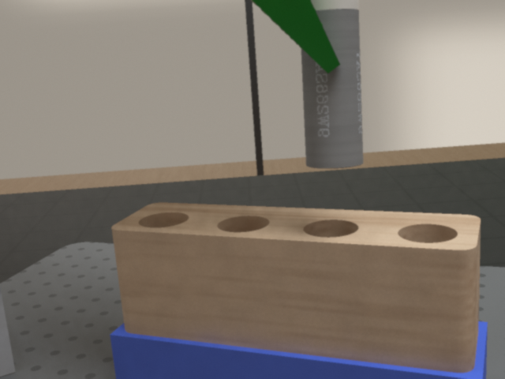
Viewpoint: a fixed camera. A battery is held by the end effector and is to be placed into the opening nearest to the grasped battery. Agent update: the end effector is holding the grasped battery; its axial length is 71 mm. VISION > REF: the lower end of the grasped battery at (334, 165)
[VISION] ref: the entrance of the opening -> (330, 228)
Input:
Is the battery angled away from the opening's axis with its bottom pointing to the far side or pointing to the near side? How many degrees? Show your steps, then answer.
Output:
If it were straight, the battery would be seen about 77° from end-on
It's seen about 82° from end-on
Its top leans 82 - 77 = 5° to the far side, so its bottom points to the near side
Final answer: near side, 5°

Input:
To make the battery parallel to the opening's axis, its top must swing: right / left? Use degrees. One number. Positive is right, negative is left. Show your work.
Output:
Bottom at (334, 165)
50 mm back along its center line: (329, 25)
If it were straight, that would be at (329, 25)
The difference has a component of 0.4 px right
At about 2.86 px/mm, that's 0.4 / 2.86 = 0.1 mm
Its top leans asin(0.1 / 50) = 0° that way
Final answer: 0

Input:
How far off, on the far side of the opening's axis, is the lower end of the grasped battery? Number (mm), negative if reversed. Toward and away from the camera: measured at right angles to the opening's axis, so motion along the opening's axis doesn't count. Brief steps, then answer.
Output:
Bottom at (334, 165), opening at (330, 228)
Gap along the axis ≈ 26.6 mm
Pushed straight in, it lands at (337, 233)
Its miss has a component of 5.4 px to the near side
Scale that way ≈ 0.85 px/mm
Offset = 5.4 / 0.85 = 6.4 mm
Final answer: -6.4

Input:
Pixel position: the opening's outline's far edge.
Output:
(330, 219)

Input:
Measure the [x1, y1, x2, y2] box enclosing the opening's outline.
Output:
[303, 219, 358, 237]

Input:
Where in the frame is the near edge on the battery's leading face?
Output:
(334, 168)

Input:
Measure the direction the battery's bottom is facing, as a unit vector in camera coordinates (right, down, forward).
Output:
[0.06, 0.99, 0.16]
